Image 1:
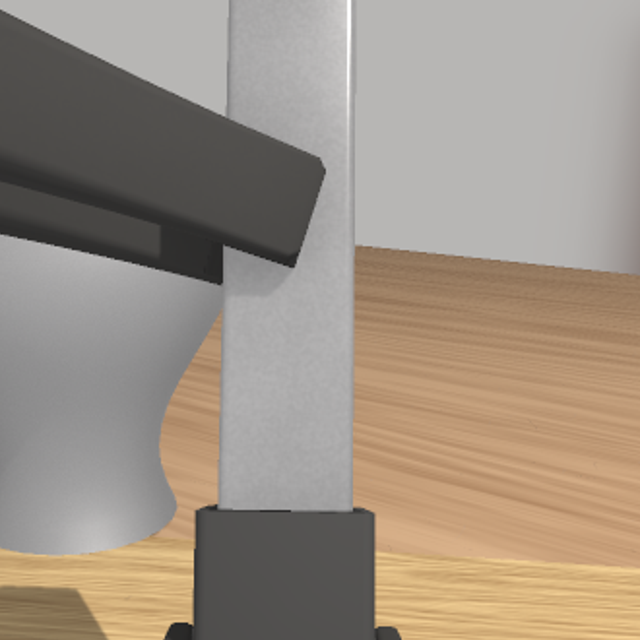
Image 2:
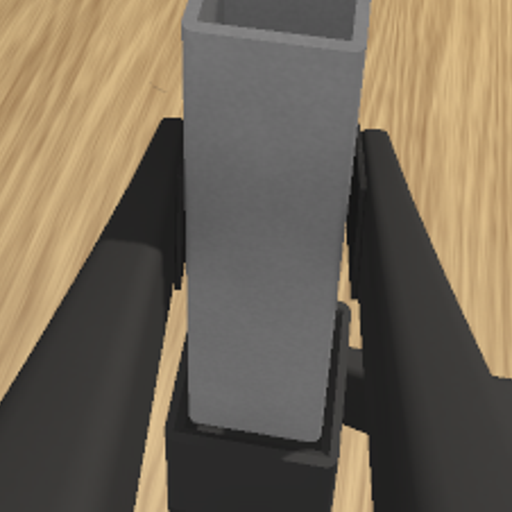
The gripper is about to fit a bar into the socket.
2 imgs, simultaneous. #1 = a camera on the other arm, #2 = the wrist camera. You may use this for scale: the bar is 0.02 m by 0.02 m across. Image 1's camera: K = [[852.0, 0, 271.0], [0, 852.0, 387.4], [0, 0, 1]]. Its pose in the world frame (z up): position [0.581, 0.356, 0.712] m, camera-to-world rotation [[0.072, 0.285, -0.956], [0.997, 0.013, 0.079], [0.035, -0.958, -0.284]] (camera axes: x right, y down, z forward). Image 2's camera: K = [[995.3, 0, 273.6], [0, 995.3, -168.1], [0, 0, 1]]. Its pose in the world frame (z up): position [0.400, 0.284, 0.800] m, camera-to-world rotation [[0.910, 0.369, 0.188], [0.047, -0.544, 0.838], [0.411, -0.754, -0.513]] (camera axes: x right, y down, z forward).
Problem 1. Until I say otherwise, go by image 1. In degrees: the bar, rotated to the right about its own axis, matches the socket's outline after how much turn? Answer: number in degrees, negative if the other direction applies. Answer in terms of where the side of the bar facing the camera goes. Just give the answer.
0
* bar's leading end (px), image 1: [285, 507]
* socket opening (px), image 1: [285, 508]
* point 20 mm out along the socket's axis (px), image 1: [287, 382]
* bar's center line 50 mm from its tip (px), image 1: [289, 199]
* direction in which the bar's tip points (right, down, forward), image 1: [-0.02, 0.99, -0.10]
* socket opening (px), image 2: [262, 366]
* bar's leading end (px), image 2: [263, 366]
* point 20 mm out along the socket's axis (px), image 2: [266, 290]
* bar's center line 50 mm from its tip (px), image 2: [274, 152]
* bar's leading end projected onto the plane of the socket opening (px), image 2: [263, 367]
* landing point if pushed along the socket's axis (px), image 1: [285, 508]
